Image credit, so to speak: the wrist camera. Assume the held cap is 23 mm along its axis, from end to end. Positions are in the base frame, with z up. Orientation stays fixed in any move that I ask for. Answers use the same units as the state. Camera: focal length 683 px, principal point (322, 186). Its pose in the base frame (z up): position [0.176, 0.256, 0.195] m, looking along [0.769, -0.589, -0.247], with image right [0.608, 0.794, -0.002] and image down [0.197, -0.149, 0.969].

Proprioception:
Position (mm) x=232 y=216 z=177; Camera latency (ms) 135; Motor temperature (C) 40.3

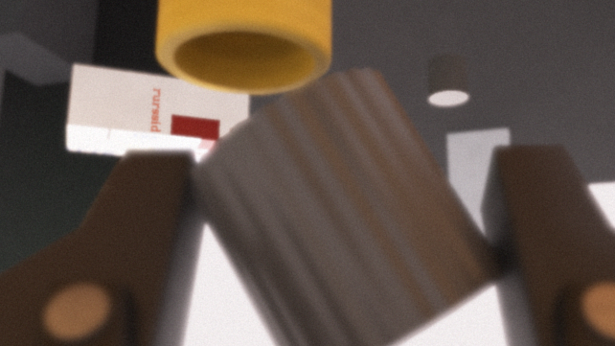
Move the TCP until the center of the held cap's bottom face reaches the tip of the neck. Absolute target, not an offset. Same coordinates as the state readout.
x=228 y=214 z=170

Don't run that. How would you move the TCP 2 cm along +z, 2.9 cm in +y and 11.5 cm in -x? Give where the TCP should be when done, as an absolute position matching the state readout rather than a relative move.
x=117 y=245 z=197
